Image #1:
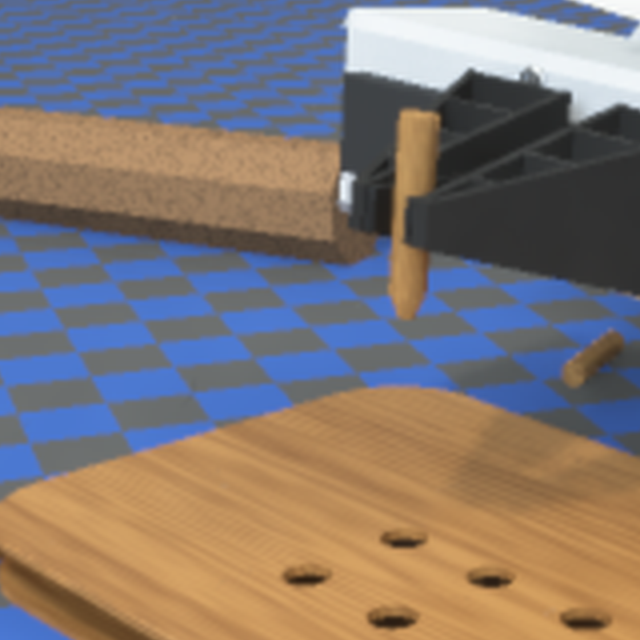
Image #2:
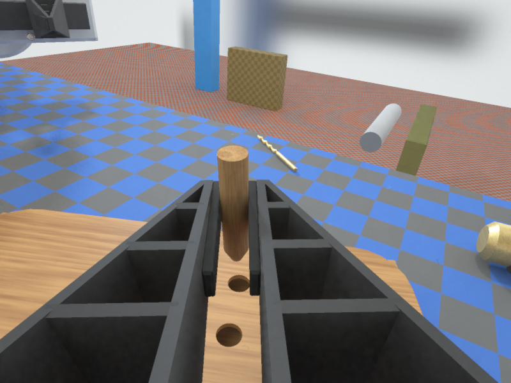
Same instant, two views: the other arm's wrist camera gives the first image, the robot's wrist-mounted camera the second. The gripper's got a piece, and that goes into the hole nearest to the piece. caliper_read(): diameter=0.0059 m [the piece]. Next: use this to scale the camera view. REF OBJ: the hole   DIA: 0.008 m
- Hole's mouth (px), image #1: (404, 538)
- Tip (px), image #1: (406, 317)
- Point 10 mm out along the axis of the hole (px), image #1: (402, 480)
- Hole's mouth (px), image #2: (229, 334)
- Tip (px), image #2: (236, 257)
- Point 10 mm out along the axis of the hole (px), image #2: (230, 313)
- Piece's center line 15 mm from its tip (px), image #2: (234, 209)
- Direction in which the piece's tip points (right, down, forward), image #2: [-0.01, 0.80, 0.60]
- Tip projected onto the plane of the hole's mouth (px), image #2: (232, 344)
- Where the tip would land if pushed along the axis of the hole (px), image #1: (413, 530)

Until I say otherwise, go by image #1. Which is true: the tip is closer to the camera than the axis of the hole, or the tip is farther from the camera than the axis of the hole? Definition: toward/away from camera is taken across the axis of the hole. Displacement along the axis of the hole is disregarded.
Farther

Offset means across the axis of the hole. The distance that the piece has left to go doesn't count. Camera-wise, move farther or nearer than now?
Nearer

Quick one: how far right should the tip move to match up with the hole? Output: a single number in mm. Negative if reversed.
-1.5

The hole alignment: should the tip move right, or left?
Left

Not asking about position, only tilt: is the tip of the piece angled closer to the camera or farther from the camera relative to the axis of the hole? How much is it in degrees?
1.2 degrees closer

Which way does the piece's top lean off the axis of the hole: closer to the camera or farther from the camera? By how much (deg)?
1.2 degrees farther
